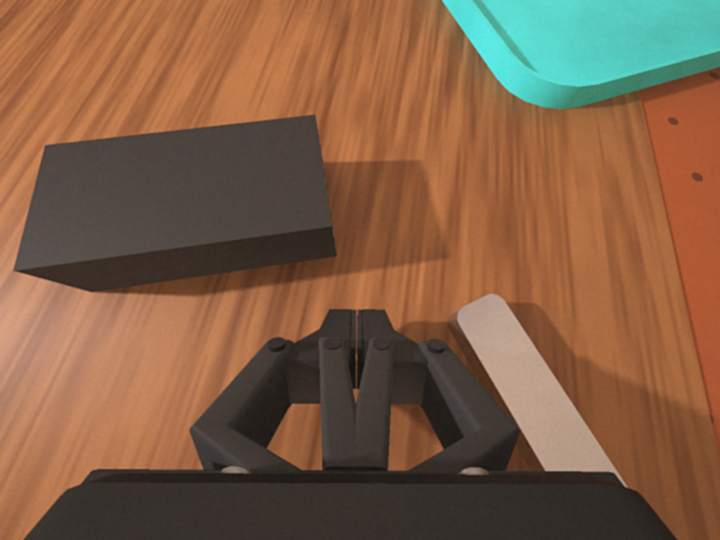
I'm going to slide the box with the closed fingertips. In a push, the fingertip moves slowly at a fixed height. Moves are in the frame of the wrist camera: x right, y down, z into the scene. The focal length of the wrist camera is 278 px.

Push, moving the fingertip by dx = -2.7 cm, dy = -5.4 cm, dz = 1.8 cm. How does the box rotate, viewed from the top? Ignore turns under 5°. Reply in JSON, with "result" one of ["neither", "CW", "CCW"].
{"result": "CCW"}

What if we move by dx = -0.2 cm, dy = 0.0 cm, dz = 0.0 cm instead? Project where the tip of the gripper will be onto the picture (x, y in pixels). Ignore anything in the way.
(350, 328)
